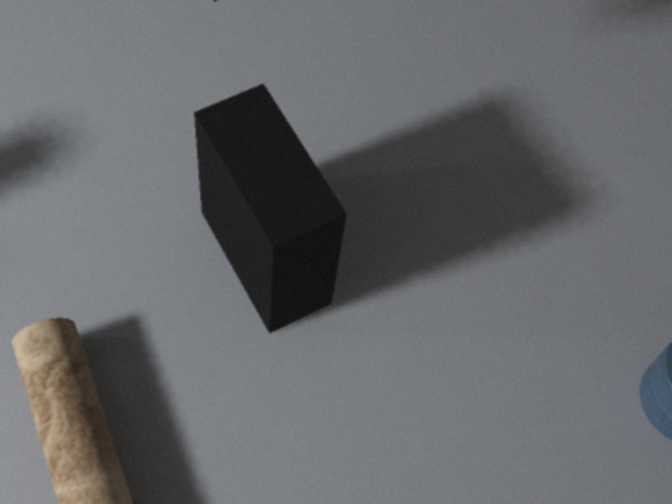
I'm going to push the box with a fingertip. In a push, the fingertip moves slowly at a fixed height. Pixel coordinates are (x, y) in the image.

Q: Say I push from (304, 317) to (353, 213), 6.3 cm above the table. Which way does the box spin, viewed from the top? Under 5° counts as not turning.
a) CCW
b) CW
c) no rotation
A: a
